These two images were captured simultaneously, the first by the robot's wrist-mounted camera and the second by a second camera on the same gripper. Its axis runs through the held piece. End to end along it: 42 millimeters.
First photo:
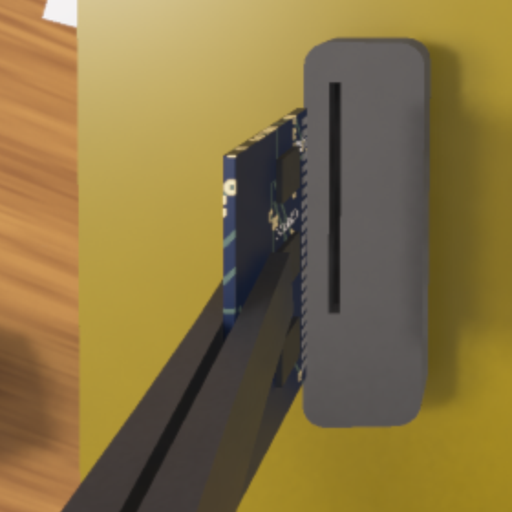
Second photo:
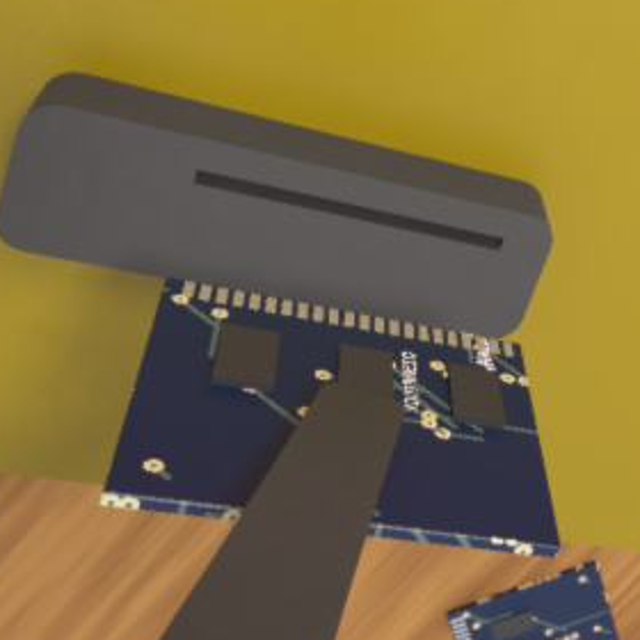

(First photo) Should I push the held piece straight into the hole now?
Yes. It's lined up and straight, so slide it straight in.
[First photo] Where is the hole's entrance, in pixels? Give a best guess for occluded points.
(334, 198)
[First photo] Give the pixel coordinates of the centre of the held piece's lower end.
(302, 242)
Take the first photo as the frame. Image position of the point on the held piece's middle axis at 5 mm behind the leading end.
(295, 251)
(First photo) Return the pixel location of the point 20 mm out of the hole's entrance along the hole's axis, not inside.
(314, 224)
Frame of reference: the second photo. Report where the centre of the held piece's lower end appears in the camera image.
(351, 316)
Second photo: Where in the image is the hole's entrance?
(356, 212)
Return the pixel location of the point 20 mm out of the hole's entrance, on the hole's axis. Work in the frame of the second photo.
(354, 275)
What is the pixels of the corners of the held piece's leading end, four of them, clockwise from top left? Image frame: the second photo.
(170, 276), (517, 342), (513, 352), (166, 287)
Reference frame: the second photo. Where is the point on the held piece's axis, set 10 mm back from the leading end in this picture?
(350, 357)
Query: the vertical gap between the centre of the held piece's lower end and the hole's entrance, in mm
31
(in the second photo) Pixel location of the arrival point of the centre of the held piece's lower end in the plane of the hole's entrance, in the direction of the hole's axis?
(354, 213)
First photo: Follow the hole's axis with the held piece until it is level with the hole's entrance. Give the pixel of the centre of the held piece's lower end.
(335, 199)
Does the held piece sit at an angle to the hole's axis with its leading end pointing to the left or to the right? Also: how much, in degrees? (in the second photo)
0.0°
